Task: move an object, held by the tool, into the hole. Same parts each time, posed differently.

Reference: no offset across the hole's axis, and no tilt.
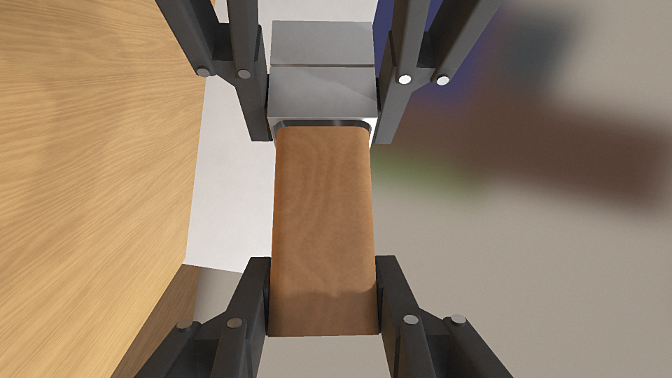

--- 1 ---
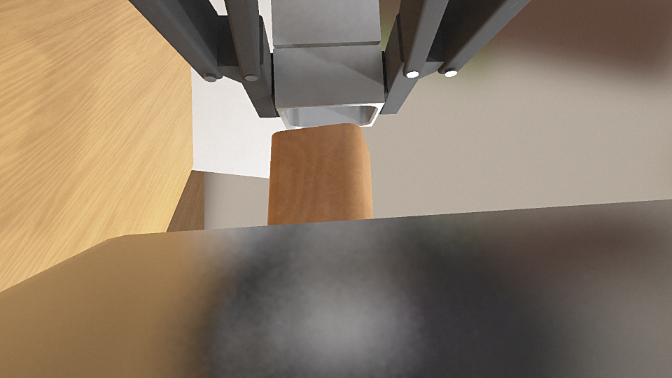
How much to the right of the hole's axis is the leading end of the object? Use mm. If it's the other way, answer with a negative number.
-3.8
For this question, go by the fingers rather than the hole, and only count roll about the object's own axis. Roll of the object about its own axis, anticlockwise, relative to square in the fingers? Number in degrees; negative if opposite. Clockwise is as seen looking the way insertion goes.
14.1
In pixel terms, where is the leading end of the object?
[323, 147]
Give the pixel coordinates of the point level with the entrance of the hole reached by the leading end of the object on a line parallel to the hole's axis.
[322, 117]
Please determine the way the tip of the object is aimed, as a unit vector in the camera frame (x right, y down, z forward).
[-0.02, -0.93, 0.36]

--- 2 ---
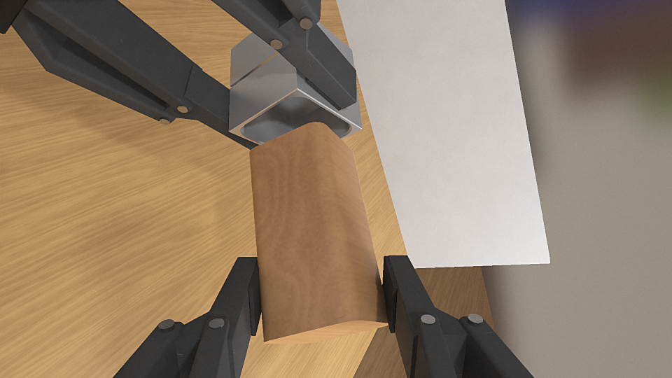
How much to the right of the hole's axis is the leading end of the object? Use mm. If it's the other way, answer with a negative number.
2.5
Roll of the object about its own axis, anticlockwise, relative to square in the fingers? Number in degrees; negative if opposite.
28.5
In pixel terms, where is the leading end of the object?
[303, 154]
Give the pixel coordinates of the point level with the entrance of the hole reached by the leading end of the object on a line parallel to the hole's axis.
[302, 132]
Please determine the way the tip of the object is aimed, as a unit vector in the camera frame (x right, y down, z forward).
[-0.17, -0.88, 0.44]

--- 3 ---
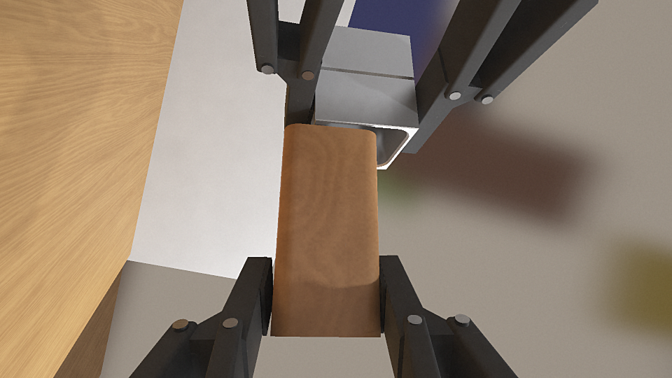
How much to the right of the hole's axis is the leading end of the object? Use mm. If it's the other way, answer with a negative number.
-13.9
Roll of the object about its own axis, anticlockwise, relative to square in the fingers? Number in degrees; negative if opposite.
-7.5
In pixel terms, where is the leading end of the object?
[326, 147]
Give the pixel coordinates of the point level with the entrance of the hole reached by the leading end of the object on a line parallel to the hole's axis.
[326, 143]
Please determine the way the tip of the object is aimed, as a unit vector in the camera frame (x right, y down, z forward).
[0.01, -0.94, 0.35]

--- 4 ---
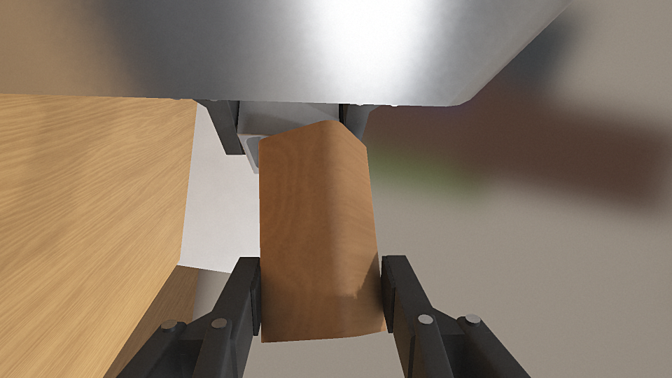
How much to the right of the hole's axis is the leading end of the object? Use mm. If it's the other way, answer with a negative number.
10.8
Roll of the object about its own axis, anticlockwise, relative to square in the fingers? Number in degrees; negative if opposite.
27.1
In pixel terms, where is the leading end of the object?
[314, 146]
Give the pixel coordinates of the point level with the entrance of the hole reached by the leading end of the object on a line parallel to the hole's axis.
[314, 140]
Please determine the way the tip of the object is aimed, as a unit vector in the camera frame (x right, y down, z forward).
[-0.08, -0.94, 0.32]

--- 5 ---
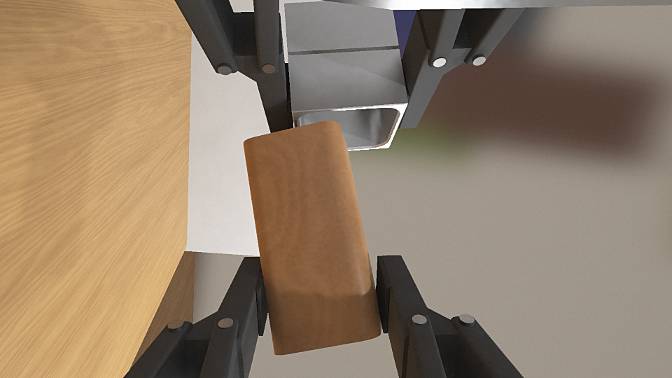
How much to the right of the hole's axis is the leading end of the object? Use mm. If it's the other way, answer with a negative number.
-22.4
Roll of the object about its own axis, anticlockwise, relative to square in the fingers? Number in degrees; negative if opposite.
9.8
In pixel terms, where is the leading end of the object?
[298, 143]
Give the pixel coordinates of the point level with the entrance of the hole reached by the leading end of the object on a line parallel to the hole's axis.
[297, 136]
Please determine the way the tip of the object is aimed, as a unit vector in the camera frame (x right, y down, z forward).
[-0.19, -0.96, 0.19]

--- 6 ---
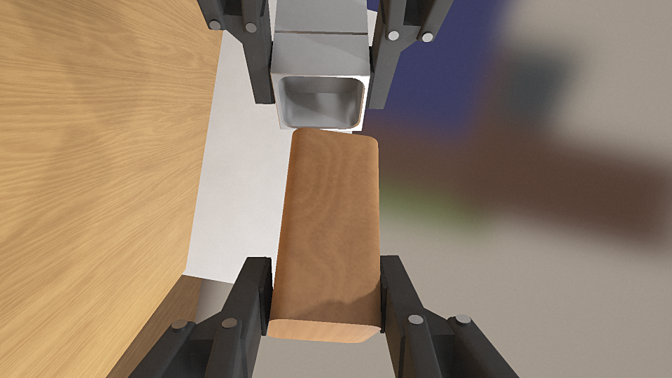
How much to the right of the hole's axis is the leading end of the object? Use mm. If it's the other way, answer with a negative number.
5.5
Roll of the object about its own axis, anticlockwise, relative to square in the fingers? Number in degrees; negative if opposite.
-8.1
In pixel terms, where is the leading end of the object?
[330, 156]
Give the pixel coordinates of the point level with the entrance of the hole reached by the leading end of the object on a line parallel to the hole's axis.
[331, 110]
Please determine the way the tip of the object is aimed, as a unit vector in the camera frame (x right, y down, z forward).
[0.04, -0.86, 0.51]

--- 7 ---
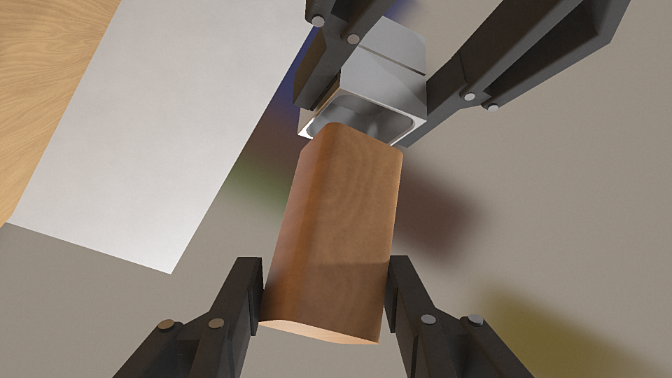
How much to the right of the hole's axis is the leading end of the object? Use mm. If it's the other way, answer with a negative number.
-3.7
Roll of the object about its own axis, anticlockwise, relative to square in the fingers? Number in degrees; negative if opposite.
-25.4
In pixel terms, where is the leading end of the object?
[349, 154]
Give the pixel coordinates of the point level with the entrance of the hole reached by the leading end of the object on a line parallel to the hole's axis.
[351, 131]
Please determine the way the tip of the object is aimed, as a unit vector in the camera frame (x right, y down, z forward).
[0.18, -0.88, 0.44]
